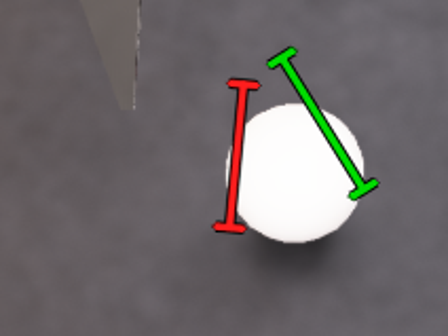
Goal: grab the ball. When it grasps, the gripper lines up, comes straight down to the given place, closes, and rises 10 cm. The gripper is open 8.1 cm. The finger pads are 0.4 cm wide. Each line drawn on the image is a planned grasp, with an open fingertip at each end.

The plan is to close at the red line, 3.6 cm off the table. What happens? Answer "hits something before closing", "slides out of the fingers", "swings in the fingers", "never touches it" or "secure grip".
slides out of the fingers
